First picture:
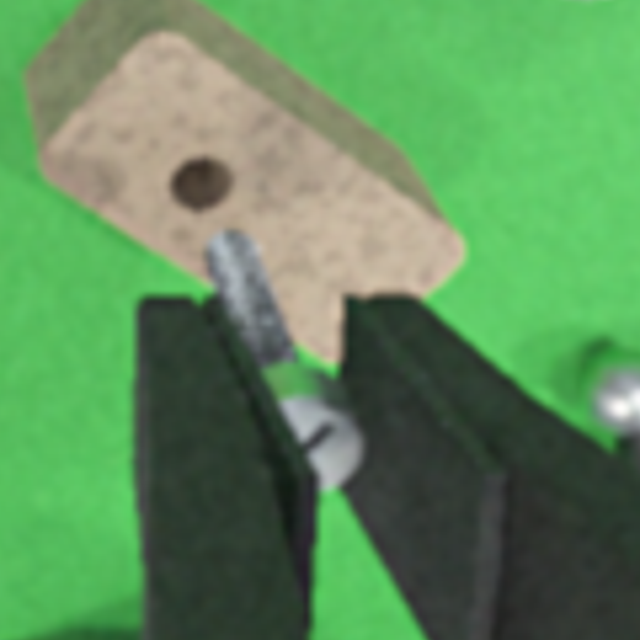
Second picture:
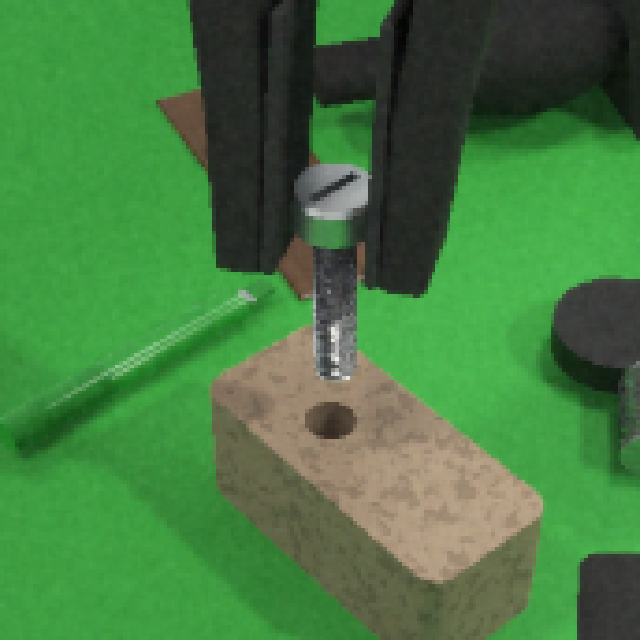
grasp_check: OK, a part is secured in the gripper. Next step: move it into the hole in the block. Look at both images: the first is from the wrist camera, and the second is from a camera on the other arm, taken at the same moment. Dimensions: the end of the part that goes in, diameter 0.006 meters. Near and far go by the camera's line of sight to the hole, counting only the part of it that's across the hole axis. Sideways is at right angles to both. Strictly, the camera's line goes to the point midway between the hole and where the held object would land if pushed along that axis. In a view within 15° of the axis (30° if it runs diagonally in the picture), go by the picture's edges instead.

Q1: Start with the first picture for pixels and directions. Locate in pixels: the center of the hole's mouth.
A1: (201, 184)
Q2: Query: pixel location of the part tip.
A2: (229, 251)
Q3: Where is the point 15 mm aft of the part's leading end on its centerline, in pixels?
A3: (260, 337)
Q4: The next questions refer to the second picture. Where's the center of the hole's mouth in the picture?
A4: (330, 420)
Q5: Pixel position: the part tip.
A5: (335, 367)
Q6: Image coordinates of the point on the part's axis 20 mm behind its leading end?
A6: (334, 256)
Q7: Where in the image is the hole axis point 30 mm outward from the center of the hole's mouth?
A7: (332, 261)
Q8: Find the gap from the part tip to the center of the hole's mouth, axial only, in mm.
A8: 12
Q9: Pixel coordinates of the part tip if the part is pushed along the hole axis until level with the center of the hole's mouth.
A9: (334, 427)
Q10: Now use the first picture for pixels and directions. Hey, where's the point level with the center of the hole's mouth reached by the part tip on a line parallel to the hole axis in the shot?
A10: (207, 193)
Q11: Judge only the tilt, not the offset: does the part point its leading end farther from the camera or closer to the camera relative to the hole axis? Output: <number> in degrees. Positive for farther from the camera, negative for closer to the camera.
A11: 0
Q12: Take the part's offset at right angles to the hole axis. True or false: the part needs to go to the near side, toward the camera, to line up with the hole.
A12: True
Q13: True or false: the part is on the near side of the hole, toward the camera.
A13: False
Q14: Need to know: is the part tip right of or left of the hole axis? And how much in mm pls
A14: 0 mm
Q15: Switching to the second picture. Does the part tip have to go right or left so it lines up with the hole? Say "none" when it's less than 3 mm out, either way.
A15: none
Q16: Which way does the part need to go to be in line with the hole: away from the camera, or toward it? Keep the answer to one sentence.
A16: It needs to go away from the camera.
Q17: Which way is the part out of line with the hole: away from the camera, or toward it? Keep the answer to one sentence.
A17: It is out of line toward the camera.
